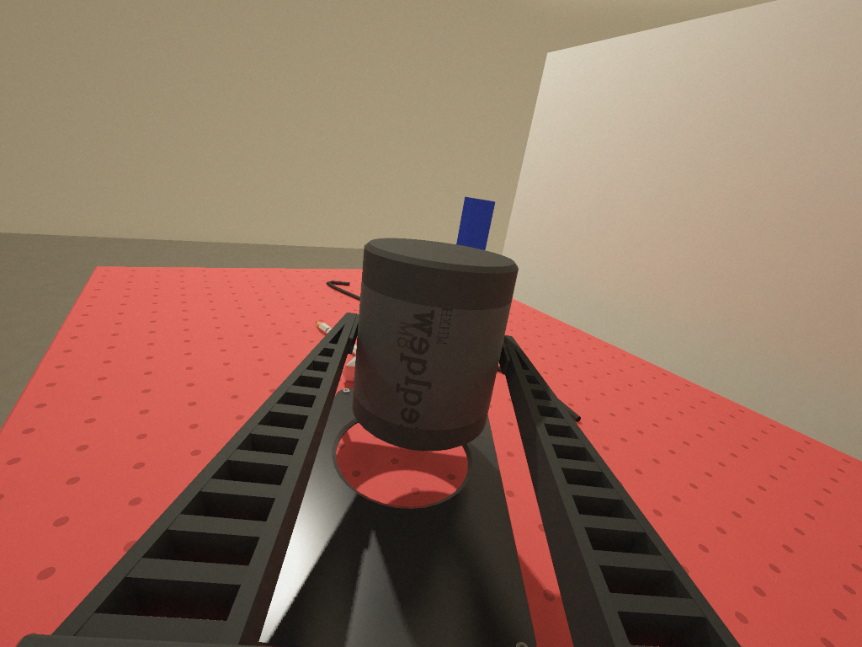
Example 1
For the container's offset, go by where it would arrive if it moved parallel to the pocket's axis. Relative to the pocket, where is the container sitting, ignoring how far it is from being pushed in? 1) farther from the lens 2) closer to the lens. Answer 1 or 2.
1

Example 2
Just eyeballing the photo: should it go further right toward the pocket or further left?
It should go further left.

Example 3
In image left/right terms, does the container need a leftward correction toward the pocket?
Yes

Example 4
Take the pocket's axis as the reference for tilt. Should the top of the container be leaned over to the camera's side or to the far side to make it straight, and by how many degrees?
To the camera's side, 2 degrees.

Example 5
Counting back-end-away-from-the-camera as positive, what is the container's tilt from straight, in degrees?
2 degrees

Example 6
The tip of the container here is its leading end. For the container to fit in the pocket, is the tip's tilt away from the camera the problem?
No
